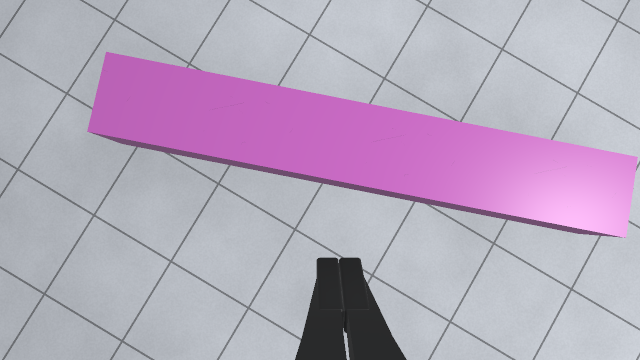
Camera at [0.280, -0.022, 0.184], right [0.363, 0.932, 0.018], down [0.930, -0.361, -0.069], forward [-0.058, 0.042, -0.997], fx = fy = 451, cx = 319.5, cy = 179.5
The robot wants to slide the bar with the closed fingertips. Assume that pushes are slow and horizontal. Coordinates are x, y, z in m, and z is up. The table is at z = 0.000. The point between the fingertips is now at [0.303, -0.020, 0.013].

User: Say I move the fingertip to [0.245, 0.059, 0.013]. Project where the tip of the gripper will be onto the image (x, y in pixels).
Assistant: [471, 54]

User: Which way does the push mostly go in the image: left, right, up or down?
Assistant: up

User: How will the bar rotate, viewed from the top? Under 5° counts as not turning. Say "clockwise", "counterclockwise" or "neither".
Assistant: counterclockwise

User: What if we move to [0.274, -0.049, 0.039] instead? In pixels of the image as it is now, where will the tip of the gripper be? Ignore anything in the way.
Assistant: [226, 225]
